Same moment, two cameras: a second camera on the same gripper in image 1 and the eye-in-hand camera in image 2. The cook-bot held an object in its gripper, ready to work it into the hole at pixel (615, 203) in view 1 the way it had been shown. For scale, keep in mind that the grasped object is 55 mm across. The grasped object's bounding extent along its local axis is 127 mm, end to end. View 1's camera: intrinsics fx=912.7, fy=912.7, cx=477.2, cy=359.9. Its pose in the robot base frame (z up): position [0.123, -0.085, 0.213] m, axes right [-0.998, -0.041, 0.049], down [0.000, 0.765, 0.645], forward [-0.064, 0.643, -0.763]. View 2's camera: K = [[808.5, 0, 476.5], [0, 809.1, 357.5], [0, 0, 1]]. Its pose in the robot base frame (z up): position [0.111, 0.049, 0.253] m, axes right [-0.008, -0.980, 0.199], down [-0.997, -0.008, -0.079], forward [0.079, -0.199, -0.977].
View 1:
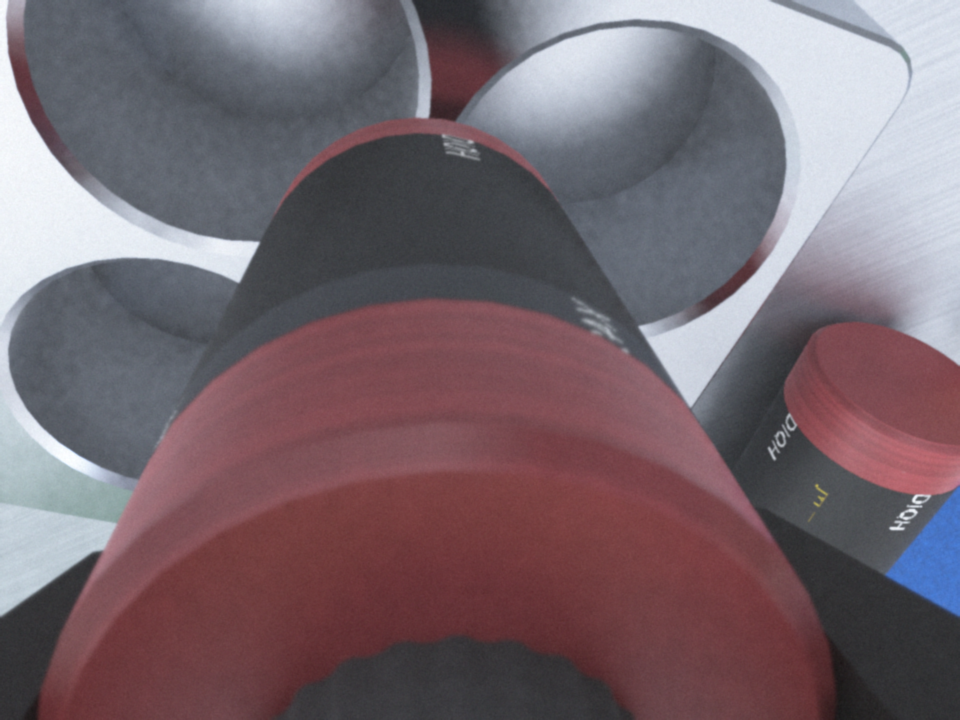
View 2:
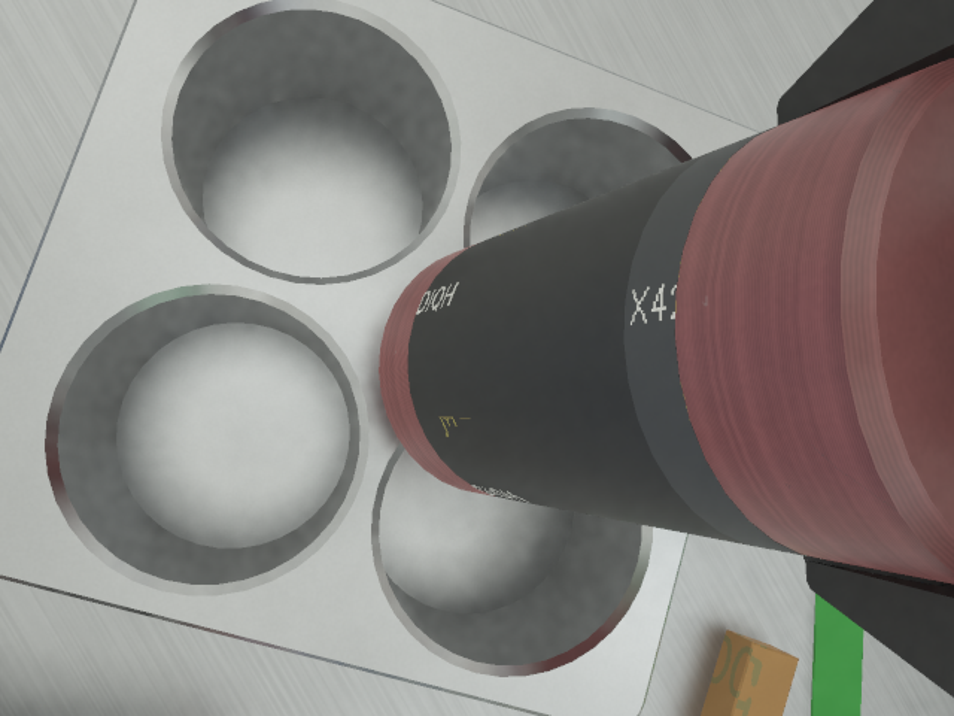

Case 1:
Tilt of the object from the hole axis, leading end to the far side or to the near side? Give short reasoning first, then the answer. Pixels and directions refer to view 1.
Leading end at (421,269)
50 mm back along its center line: (427,386)
If it were straight, that would be at (421,471)
The difference has a component of 72.9 px to the near side
At about 5.31 px/mm, that's 72.9 / 5.31 = 13.7 mm
Its tail end leans asin(13.7 / 50) = 16° that way, so its leading end points to the far side
=> far side

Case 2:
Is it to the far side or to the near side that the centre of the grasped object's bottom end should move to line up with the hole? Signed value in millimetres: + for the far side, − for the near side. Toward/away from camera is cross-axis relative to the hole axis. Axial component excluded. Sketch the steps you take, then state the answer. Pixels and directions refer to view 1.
View 1: leading end at (421,269), hole at (615,203)
View 2: leading end at (490,370), hole at (517,527)
Let g be the gap along the axis, d the offset away from view 1's camera, and s the offset to the right in view 1
s ≈ -37.4 mm
In view 1 it looks -0.1 mm out along the axis: 0.54 g + 0.83 d + 0.17 s = -0.1
In view 2 it looks -20.6 mm out along the axis: 0.27 g - 0.75 d + 0.61 s = -20.6
Solving: g = 10.4 mm, d = 0.8 mm
=> -0.8

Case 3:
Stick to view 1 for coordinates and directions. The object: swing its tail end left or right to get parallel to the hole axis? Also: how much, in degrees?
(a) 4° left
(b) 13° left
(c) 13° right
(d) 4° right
a
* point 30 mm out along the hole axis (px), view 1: (645,297)
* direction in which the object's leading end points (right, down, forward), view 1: [-0.07, -0.40, 0.91]
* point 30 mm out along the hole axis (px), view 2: (554,546)
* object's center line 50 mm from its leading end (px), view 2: (630,357)
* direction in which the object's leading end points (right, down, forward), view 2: [-0.47, 0.06, 0.88]
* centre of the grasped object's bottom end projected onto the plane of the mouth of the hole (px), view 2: (480,372)
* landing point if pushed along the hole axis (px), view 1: (420,239)

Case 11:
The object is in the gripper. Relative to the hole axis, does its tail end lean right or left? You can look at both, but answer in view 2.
right

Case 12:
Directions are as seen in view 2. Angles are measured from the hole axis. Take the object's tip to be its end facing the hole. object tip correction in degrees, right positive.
16
